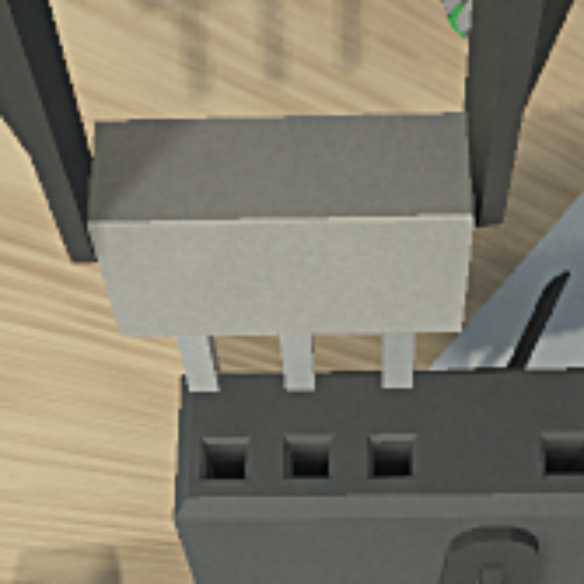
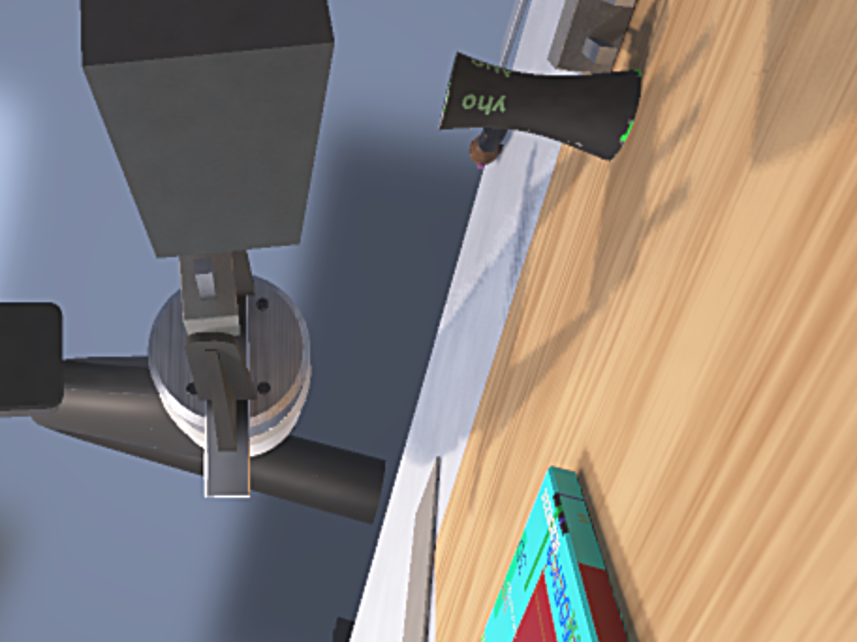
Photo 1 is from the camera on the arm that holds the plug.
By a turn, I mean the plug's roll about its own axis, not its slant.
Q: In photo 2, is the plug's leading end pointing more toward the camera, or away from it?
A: toward
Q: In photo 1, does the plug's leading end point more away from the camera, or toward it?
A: away
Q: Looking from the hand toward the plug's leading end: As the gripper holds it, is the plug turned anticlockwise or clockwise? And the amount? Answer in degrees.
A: clockwise, 5°
